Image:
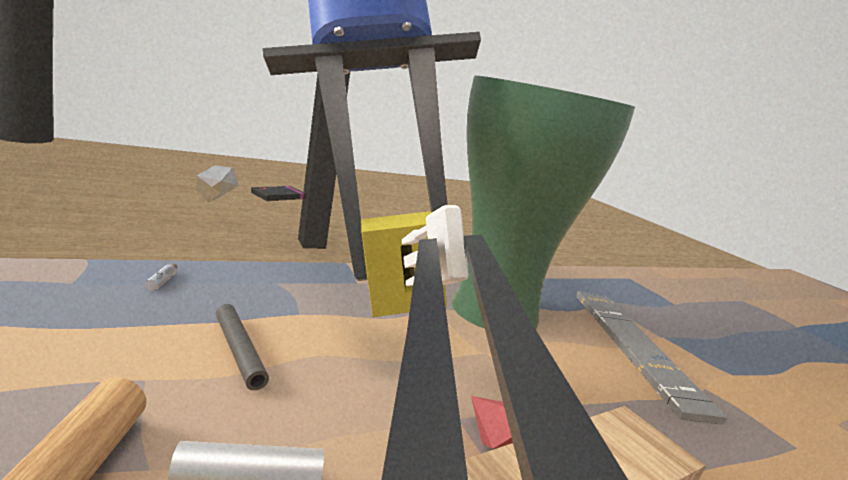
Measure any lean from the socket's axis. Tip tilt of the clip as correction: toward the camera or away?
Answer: As correction, the tip should be tilted 18° toward the camera.

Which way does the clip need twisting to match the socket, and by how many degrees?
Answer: Counterclockwise, 6°

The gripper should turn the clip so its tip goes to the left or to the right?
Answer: So the tip goes to the right.

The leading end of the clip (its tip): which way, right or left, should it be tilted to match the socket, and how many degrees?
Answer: Right, 23°

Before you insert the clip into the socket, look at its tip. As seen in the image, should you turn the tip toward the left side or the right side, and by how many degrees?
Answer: The right side, 23 degrees

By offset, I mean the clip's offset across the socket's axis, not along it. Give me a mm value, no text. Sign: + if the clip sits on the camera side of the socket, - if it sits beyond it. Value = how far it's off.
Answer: 7

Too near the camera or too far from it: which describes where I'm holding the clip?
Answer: Too near the camera.
